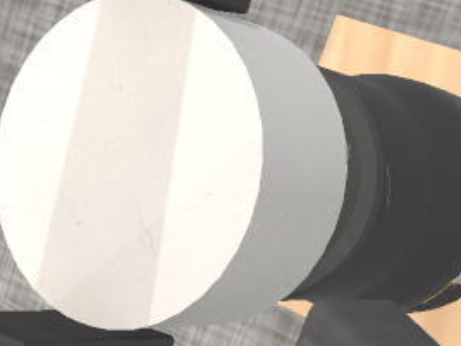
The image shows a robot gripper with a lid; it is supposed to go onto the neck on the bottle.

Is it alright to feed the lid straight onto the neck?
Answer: Yes. It's lined up and straight, so push it straight on.
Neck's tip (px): (268,181)
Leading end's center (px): (210,175)
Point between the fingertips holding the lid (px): (167,170)
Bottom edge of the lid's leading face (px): (186,321)
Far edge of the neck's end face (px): (175,168)
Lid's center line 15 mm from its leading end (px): (142,167)
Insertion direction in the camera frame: [0.63, -0.06, 0.77]
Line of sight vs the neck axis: 30°
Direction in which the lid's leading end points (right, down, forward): [0.64, -0.07, 0.77]
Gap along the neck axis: 16 mm
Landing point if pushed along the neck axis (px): (271,184)
